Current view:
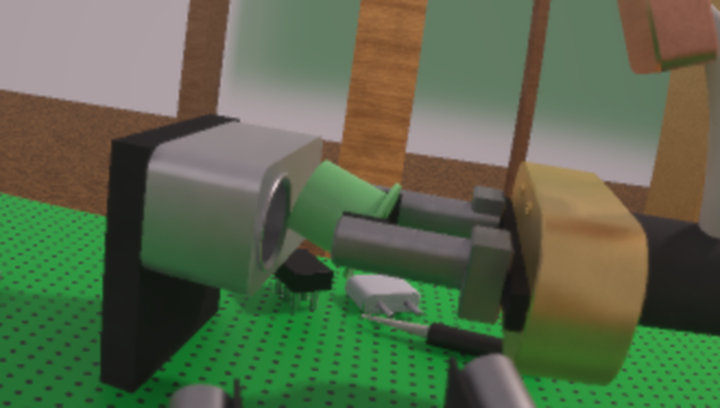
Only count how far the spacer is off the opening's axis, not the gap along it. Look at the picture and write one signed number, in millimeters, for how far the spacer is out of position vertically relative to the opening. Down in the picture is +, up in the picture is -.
-13.9 mm

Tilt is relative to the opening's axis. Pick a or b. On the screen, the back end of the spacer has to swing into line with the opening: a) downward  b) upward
b
